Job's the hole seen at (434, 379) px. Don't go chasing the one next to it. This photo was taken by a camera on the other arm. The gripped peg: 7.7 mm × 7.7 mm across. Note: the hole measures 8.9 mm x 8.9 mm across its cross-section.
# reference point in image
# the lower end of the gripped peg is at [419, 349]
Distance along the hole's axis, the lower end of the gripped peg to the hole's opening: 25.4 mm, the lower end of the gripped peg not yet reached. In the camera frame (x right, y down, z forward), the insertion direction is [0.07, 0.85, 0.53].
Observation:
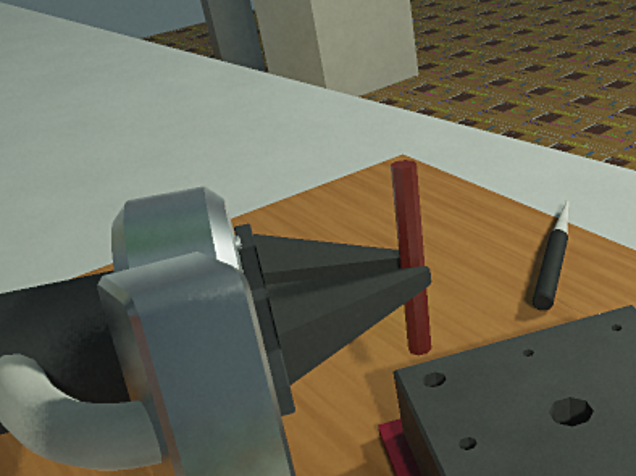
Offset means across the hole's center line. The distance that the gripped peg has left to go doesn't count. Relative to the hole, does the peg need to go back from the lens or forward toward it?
Back from the lens, 14.5 mm.
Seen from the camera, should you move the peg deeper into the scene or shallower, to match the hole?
Deeper
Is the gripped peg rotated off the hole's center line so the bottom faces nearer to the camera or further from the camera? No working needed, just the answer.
nearer
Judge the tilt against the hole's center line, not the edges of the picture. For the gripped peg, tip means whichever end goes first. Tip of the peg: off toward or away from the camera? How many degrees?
Toward, 3.6°
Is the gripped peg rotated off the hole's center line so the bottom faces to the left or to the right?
left
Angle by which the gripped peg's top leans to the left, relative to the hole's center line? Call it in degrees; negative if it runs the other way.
-2.6
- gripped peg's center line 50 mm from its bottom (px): [408, 217]
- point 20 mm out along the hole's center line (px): [428, 337]
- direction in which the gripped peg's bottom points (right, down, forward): [0.03, 0.88, 0.47]
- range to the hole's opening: 31.3 cm
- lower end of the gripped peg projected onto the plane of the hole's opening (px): [427, 404]
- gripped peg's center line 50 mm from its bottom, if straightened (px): [401, 222]
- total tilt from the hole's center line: 4.4 degrees
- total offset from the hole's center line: 15.0 mm
